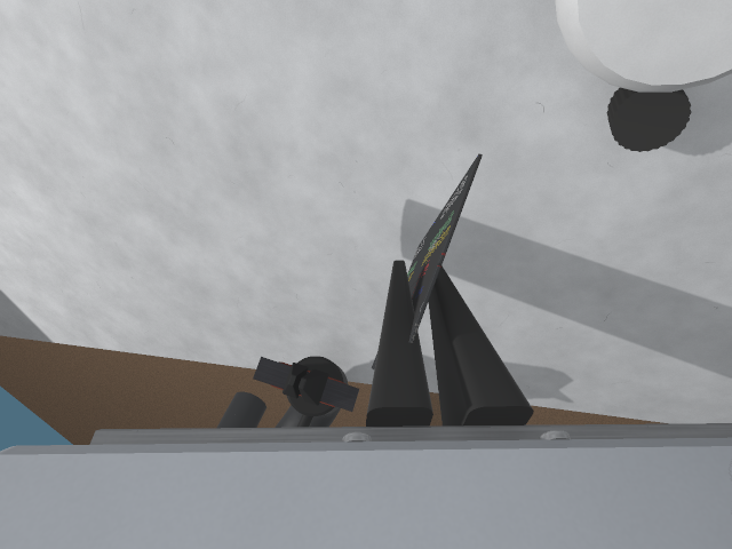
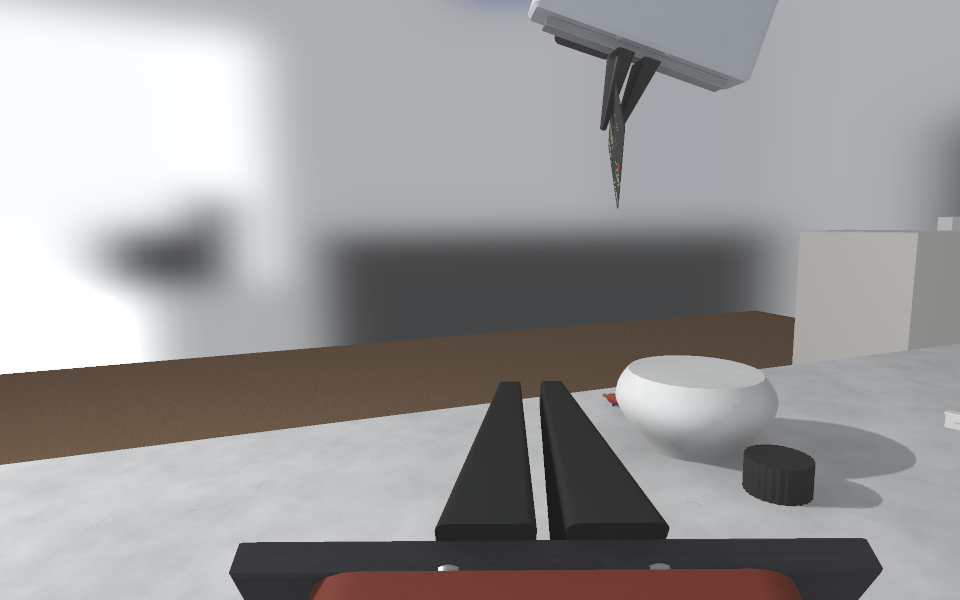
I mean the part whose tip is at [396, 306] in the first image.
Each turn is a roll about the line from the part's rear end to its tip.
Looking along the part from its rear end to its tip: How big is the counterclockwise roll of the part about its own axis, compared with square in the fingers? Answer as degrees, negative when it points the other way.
-22
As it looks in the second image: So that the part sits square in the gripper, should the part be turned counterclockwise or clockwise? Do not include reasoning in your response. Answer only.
Clockwise
